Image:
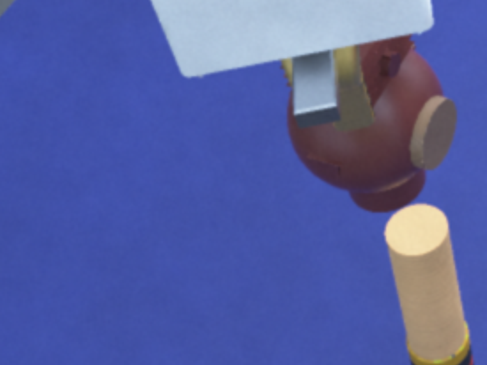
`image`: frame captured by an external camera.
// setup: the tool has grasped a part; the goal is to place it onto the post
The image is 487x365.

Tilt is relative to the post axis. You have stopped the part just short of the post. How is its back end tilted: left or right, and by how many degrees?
Left, 3°
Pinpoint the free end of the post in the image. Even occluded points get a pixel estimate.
(416, 229)
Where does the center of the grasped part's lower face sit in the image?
(387, 180)
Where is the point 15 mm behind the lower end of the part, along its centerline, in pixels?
(377, 148)
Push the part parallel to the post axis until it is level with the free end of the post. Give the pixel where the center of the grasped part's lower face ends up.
(398, 232)
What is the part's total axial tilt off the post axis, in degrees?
4
